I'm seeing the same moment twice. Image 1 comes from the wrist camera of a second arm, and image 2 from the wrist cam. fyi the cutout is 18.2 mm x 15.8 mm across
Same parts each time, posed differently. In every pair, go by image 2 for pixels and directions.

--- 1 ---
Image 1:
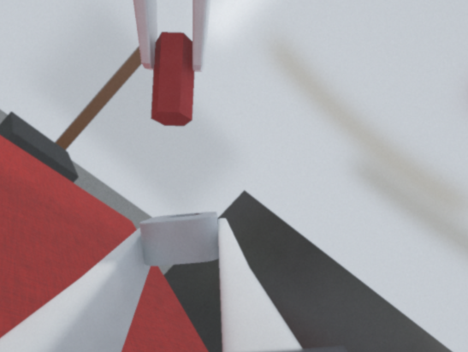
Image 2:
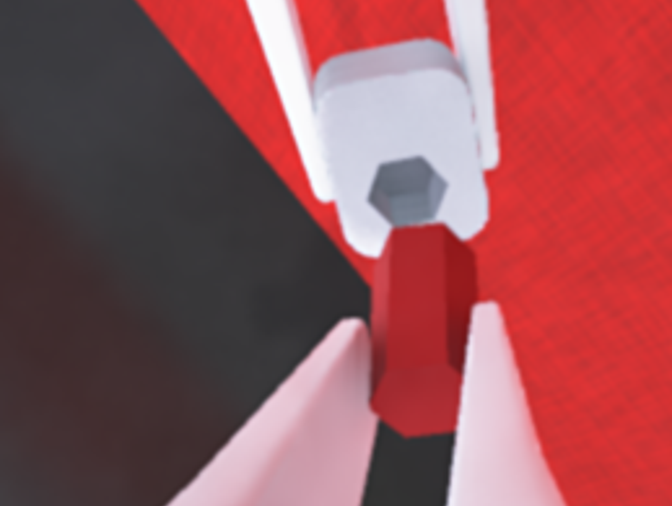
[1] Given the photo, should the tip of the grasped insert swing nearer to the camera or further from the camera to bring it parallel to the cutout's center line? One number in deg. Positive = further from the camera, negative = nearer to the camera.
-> 9

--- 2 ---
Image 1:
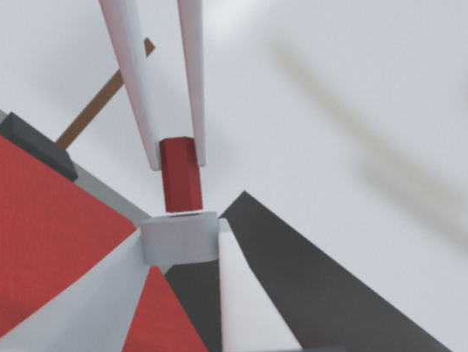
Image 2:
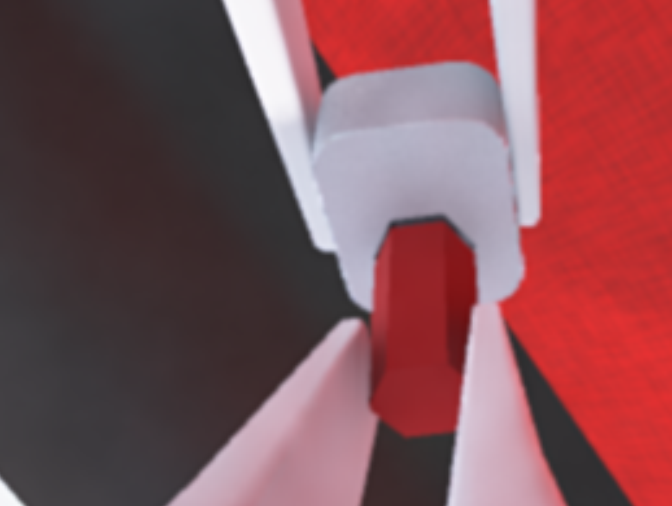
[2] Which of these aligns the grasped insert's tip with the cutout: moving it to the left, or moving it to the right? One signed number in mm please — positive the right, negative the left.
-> 0.0
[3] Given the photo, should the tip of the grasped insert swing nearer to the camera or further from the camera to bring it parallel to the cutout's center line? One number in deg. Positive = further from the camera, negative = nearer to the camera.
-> 0

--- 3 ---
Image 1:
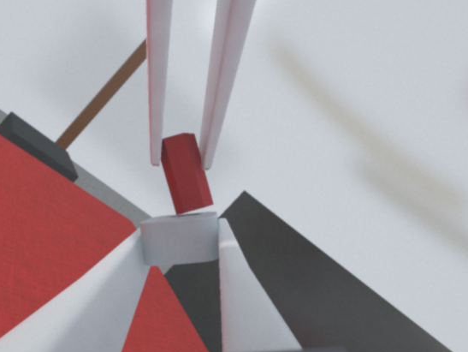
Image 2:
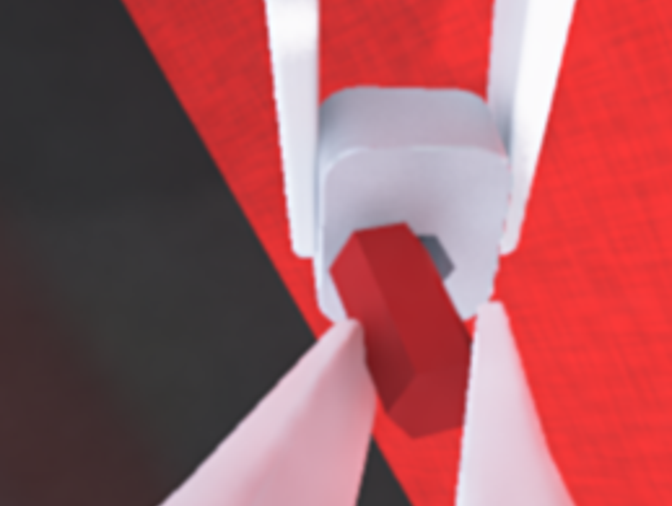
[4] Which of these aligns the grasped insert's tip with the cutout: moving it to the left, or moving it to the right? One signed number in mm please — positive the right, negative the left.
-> 4.4
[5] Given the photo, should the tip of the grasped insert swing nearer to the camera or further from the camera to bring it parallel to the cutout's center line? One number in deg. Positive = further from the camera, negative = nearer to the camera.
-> 3

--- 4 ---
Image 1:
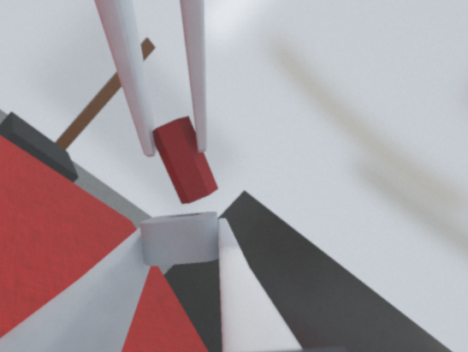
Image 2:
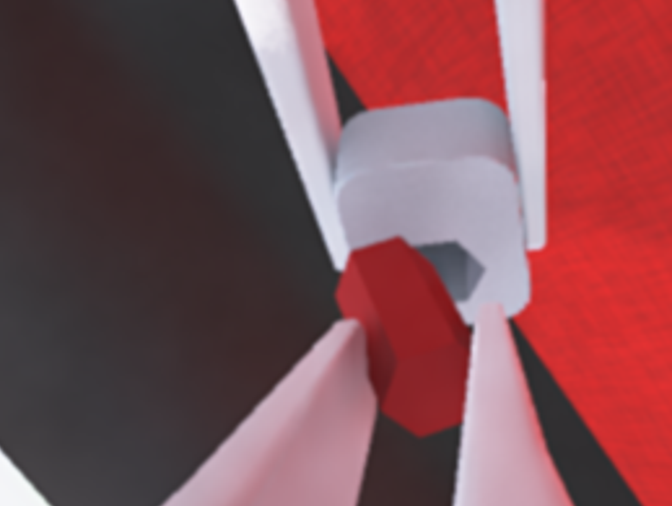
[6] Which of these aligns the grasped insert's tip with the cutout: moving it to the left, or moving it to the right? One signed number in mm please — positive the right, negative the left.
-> 9.8
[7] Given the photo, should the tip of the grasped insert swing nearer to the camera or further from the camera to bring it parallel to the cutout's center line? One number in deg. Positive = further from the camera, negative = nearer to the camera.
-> -12

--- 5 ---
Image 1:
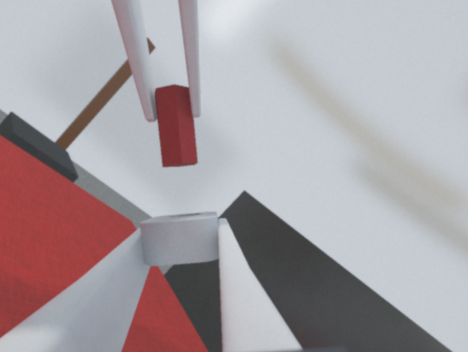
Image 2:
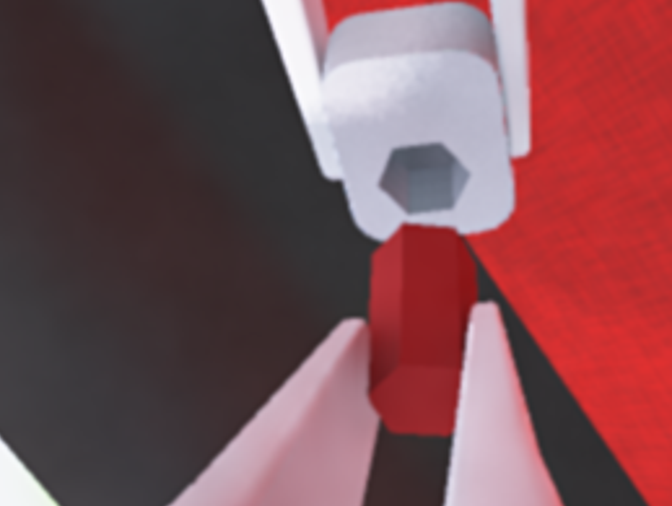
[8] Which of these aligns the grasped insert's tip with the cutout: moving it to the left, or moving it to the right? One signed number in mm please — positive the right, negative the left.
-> 0.0
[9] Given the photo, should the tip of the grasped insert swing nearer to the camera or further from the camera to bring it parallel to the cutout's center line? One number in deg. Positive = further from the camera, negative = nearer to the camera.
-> 0
